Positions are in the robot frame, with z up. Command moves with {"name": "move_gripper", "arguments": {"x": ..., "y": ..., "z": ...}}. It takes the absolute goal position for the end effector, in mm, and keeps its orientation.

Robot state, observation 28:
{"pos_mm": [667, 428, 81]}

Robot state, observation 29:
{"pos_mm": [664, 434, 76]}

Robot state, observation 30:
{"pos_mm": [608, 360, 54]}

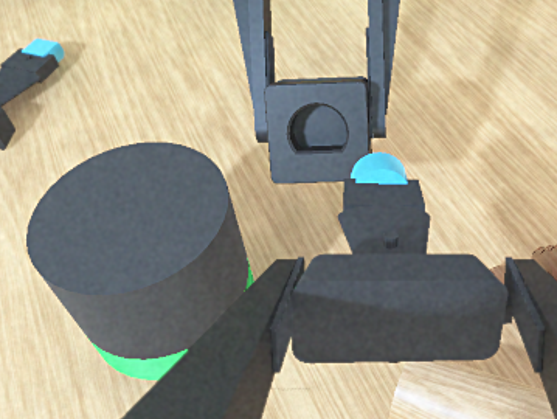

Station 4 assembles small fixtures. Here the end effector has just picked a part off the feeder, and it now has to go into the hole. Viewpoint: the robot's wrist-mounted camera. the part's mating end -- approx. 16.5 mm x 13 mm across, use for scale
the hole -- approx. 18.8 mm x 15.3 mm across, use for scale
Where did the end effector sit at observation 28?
[667, 428, 81]
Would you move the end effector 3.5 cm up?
{"name": "move_gripper", "arguments": {"x": 608, "y": 360, "z": 89}}
